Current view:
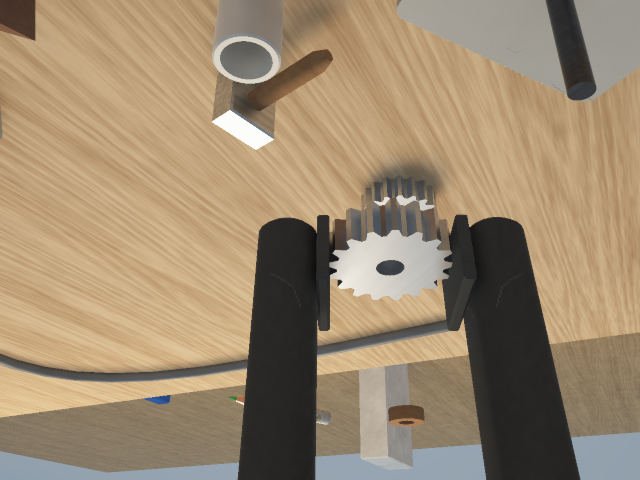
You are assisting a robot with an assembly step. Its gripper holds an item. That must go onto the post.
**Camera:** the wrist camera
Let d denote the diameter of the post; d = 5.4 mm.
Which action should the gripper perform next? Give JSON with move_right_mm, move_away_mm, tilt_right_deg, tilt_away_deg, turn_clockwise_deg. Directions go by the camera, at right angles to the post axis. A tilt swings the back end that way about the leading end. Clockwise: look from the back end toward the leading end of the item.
{"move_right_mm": 40.4, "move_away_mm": -6.9, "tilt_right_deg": -2, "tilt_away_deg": 7, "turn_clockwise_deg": 0}
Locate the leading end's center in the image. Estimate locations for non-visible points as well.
(388, 237)
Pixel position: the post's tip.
(581, 91)
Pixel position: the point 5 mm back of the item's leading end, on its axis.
(389, 257)
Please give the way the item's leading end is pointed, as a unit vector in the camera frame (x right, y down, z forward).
[0.01, -0.81, 0.59]
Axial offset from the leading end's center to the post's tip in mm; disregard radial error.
23 mm
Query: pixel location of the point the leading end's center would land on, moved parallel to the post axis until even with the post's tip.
(384, 147)
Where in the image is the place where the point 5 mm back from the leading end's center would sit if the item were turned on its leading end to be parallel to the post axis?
(389, 259)
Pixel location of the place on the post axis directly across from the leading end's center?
(605, 189)
